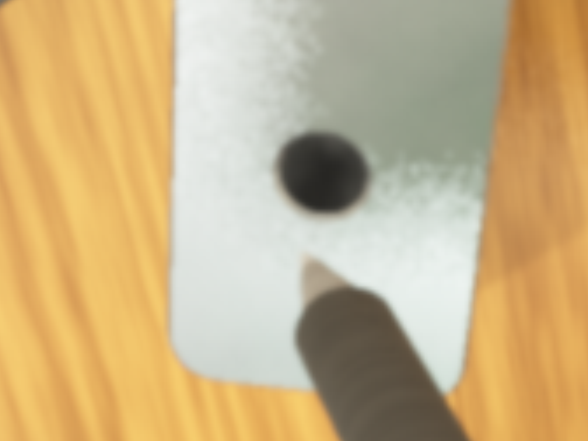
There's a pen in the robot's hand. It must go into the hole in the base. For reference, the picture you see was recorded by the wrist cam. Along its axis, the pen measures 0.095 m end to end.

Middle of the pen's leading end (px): (304, 255)
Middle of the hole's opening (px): (322, 177)
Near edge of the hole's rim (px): (332, 138)
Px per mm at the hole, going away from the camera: 6.9
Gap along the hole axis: 34.1 mm
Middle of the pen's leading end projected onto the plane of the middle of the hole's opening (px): (334, 137)
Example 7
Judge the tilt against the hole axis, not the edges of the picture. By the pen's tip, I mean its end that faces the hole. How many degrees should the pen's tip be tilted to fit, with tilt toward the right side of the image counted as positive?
17°
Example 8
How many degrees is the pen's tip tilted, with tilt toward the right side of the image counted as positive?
-17°
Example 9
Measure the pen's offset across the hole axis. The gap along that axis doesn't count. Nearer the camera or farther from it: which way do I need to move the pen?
Farther from it.
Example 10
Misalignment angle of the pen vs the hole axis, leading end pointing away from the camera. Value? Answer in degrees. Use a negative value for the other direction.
7
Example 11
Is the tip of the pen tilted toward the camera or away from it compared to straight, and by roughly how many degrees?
Away from the camera, 7°
